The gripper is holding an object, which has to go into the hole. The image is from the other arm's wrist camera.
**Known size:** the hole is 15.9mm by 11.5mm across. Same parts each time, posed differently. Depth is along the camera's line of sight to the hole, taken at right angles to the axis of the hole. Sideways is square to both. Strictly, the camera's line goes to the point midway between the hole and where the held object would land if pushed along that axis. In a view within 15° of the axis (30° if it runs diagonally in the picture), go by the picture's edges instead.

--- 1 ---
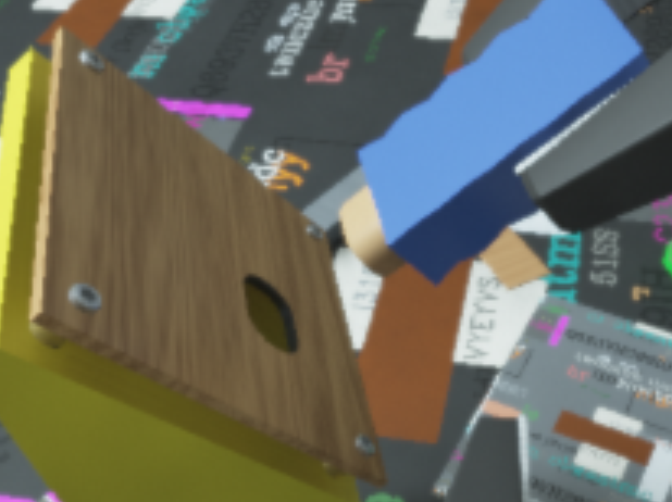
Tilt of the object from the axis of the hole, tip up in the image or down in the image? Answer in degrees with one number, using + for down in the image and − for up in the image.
0
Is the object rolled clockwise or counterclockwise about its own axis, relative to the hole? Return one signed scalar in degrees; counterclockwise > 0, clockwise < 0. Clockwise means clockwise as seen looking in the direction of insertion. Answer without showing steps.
0
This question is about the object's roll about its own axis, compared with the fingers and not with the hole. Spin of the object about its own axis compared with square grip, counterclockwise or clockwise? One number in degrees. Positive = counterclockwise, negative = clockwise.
0
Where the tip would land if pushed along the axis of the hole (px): (271, 313)
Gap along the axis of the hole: 21 mm

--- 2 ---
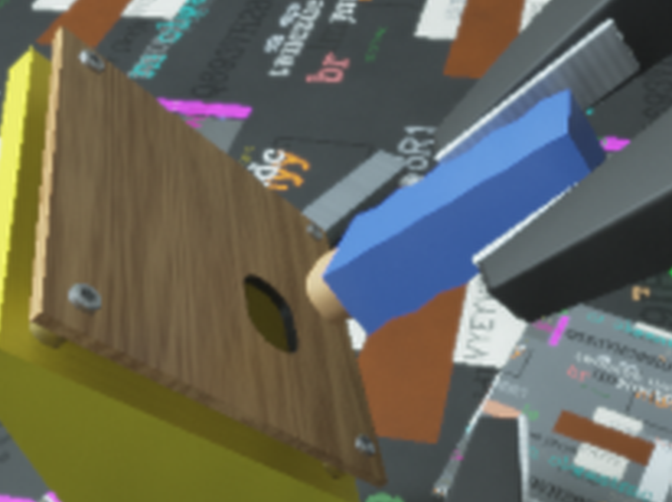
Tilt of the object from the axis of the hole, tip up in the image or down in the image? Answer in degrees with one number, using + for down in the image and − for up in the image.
-6
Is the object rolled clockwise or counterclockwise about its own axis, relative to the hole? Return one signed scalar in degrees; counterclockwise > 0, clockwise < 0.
-27
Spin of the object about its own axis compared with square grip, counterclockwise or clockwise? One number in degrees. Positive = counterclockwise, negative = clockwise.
-22
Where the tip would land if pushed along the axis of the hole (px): (291, 321)
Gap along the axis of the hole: 9 mm

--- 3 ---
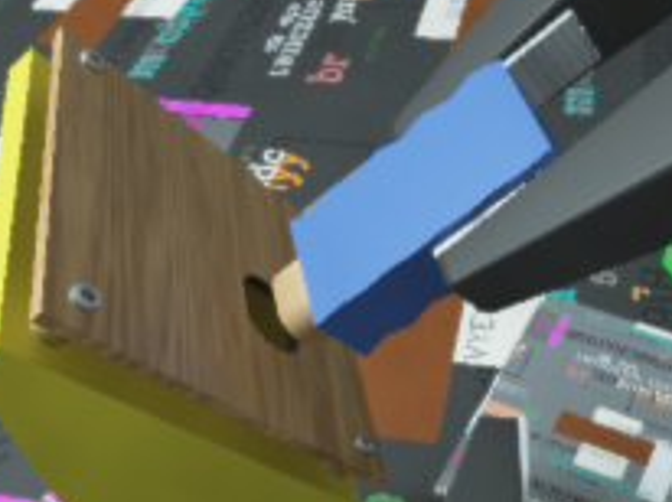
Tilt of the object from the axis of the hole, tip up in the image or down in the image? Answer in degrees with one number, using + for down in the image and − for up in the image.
0
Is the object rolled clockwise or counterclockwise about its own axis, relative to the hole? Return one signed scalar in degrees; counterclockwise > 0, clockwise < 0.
2
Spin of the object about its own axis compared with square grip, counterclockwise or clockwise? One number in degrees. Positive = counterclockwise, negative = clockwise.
2
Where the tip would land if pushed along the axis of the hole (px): (275, 328)
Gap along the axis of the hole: 5 mm

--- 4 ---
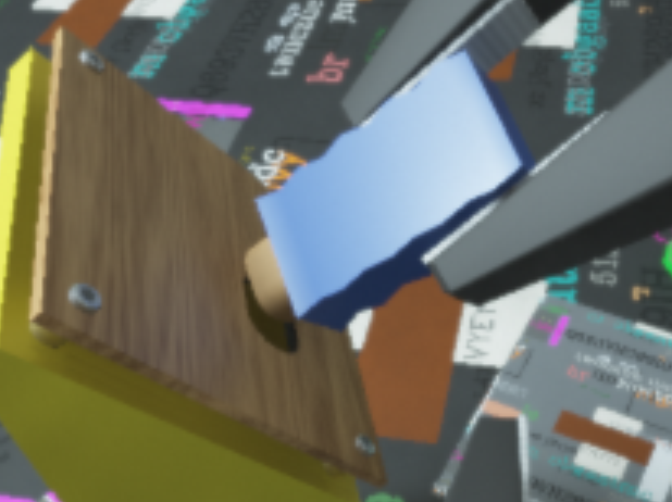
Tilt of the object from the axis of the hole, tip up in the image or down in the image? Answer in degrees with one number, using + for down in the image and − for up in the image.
-3
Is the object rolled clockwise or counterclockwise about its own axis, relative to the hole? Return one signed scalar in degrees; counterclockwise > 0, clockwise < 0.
18
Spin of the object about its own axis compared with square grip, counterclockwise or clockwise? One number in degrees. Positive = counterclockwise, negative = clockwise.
0
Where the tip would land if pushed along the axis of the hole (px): (266, 289)
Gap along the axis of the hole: 1 mm

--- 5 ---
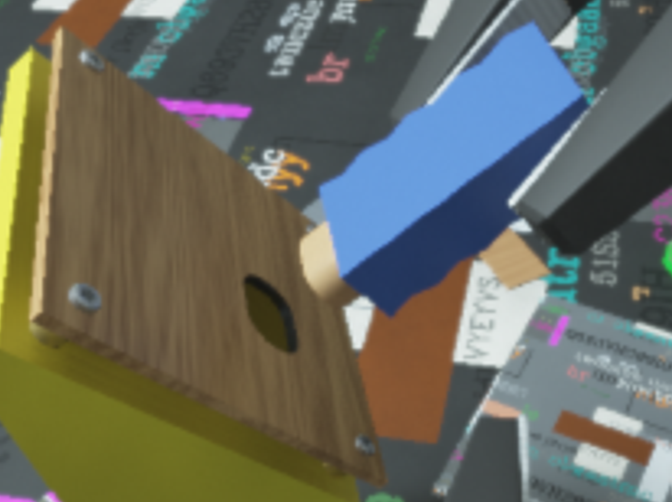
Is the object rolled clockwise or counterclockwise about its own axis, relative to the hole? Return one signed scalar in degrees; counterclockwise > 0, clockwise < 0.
-3
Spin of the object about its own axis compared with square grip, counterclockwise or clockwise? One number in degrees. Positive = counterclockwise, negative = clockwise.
-2
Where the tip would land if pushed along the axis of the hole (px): (272, 314)
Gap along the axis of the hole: 12 mm

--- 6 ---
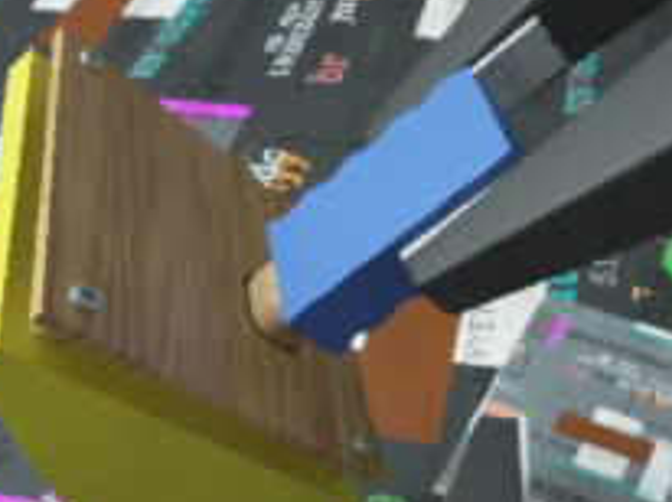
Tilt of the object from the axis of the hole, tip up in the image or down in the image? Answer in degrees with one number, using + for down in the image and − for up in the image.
0
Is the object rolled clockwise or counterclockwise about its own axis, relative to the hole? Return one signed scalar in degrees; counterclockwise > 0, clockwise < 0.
0
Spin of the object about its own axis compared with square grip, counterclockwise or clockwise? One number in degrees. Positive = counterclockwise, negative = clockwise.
0
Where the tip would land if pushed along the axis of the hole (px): (270, 314)
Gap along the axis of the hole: 0 mm

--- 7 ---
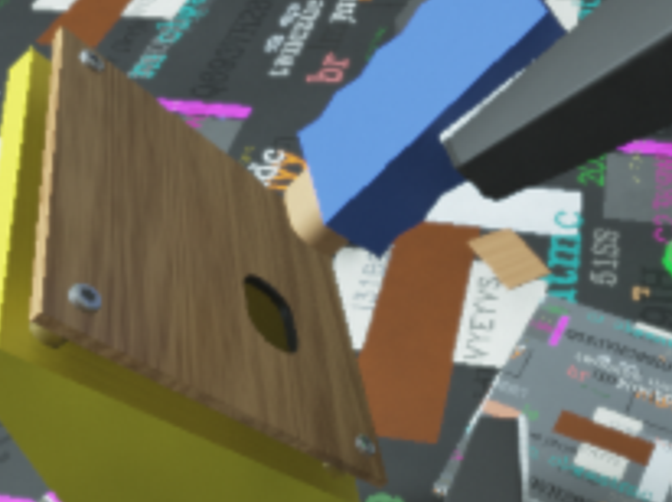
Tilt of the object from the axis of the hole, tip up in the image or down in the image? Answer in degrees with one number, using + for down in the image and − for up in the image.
4
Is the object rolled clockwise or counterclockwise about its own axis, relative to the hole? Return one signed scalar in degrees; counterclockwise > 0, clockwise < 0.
2
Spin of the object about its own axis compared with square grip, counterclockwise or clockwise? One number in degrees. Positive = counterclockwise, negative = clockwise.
0
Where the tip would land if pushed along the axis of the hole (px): (248, 272)
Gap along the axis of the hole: 15 mm

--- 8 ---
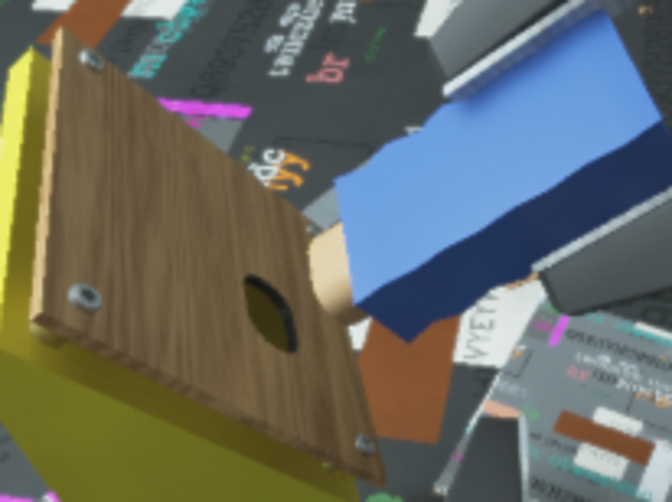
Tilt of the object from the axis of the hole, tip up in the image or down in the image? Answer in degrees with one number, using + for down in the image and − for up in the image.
-5
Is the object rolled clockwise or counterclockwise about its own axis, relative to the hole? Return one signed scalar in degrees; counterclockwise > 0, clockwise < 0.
2
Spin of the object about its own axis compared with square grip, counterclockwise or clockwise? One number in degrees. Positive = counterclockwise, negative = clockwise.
-31
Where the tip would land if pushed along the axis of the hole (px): (243, 352)
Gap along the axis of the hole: 19 mm
